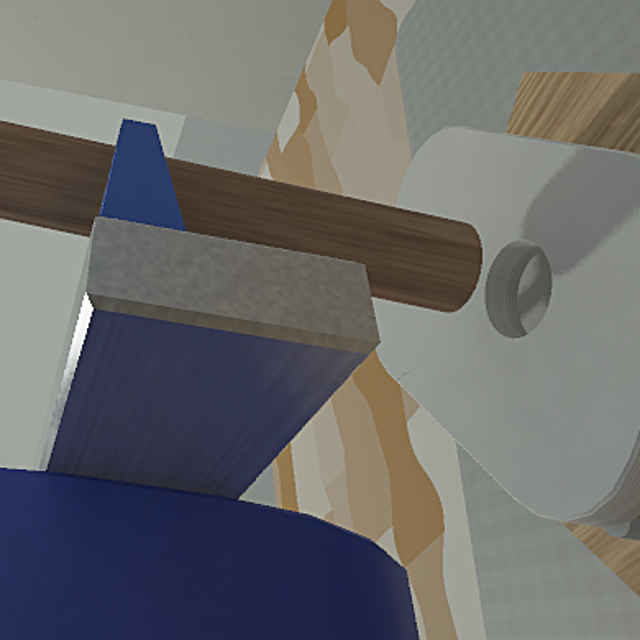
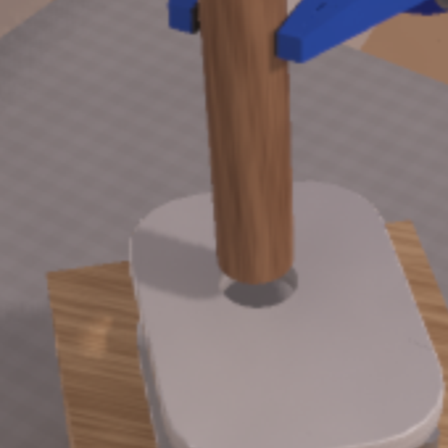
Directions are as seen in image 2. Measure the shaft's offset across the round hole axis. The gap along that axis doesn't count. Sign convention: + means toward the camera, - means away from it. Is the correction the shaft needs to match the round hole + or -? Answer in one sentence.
The correction is -.
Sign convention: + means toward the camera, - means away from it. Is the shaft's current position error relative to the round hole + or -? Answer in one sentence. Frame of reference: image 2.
The error is +.
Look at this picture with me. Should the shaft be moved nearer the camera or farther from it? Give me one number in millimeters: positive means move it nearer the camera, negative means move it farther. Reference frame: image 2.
-3.2 mm
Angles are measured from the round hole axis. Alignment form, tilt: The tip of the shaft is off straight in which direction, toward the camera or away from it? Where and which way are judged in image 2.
The tip is off straight by 2° away from the camera.
